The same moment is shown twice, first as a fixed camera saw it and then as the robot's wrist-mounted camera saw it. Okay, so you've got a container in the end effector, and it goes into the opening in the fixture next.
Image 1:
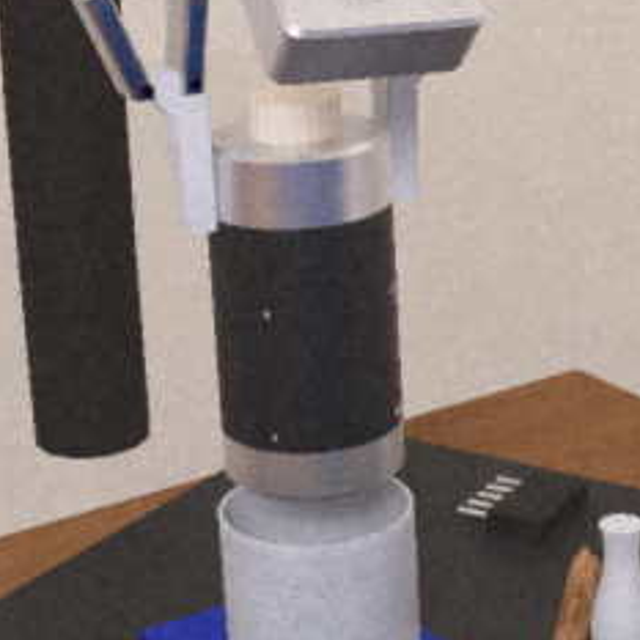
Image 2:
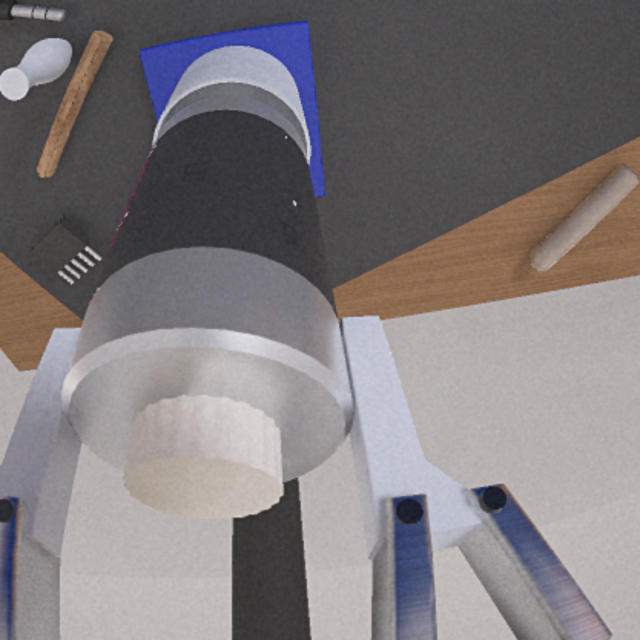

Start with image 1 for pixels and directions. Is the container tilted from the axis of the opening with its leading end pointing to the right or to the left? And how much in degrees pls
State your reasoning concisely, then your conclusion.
Leading end at (314, 466)
50 mm back along its center line: (306, 321)
If it were straight, that would be at (305, 321)
The difference has a component of 0.3 px to the right
At about 3.14 px/mm, that's 0.3 / 3.14 = 0.1 mm
Its rear end leans asin(0.1 / 50) = 0° that way
Final answer: 0 degrees
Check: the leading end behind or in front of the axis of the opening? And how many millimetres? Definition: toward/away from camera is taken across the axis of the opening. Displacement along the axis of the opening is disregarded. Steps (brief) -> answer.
Image 1: leading end at (314, 466), opening at (315, 504)
Image 2: leading end at (228, 167), opening at (230, 154)
Let g be the gap along the axis, d the offset away from image 1's camera, and s the offset to the right in image 1
s ≈ 0.5 mm
In image 1 it looks 12.4 mm out along the axis: 0.91 g + 0.41 d = 12.4
In image 2 it looks 5.0 mm out along the axis: 0.43 g + 0.89 d - 0.18 s = 5.0
Solving: g = 14.1 mm, d = -1.1 mm
Final answer: in front, 1.1 mm
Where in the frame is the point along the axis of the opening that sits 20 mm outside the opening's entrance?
(312, 448)
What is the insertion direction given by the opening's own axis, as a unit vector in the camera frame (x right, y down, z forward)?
[0.05, 0.96, 0.28]
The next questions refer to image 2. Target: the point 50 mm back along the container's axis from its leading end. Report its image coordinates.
(220, 246)
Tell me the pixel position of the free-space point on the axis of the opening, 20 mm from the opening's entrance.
(228, 177)
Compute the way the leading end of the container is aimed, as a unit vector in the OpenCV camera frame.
[-0.05, -0.69, 0.73]
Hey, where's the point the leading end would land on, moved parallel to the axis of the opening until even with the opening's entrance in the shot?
(230, 151)
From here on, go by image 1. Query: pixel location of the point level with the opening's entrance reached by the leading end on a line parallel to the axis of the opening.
(317, 506)
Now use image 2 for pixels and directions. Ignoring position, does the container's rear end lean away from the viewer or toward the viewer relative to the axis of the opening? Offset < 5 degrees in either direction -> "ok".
ok
